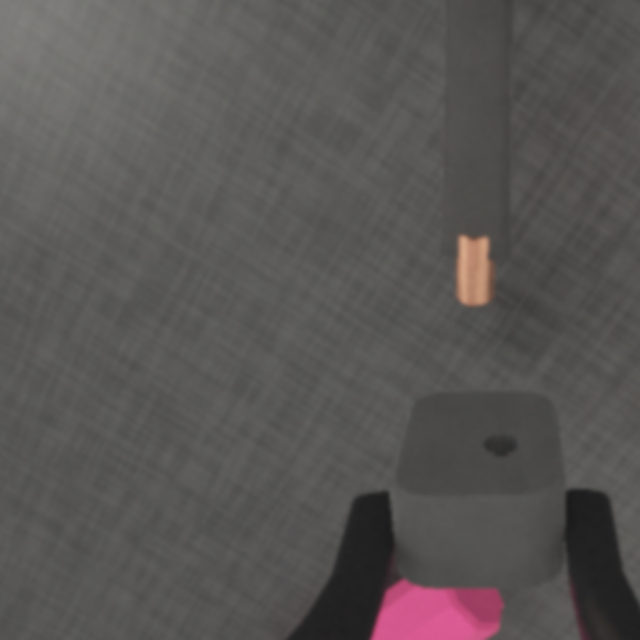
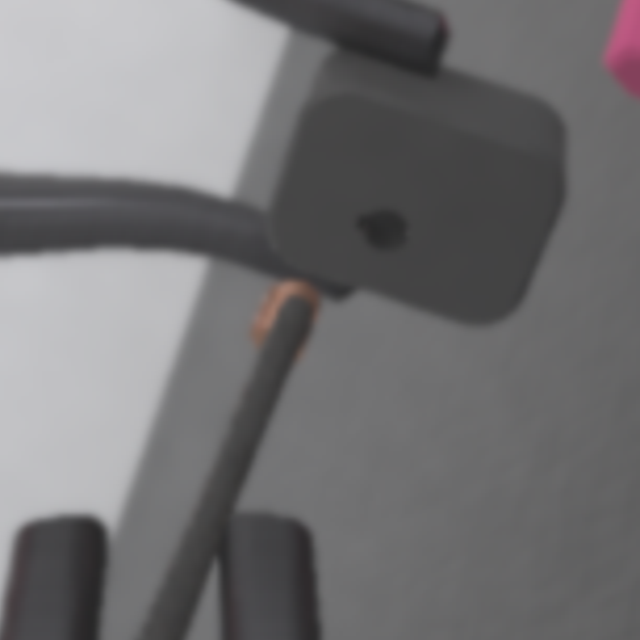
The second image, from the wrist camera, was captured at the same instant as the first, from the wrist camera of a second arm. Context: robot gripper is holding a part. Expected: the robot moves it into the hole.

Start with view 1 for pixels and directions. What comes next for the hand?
Swing the part's tail end 3.0° to the left and 2.4° further from the camera, pivoting on its tip. Turn it 7.9° anticlockwise, as seen from its tail end. Shift the part 3.0 mm to the right and 7.3 mm further from the camera. Then push it straight in.
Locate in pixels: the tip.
(475,297)
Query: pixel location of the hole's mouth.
(501,443)
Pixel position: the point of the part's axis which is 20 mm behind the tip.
(477,145)
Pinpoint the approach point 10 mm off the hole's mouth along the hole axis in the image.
(499,387)
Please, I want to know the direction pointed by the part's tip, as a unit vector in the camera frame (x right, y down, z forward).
[-0.03, 0.89, 0.45]
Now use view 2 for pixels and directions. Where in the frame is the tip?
(298,301)
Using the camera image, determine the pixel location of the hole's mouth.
(385,230)
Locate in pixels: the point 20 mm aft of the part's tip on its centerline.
(253,410)
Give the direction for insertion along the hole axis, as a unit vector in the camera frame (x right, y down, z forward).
[0.21, -0.44, 0.88]
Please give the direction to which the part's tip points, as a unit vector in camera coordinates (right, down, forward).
[0.26, -0.47, 0.84]
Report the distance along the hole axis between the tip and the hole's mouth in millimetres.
27.4 mm
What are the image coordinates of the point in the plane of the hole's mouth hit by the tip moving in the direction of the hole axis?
(334,191)
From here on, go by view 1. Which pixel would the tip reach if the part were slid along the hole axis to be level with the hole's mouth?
(482,470)
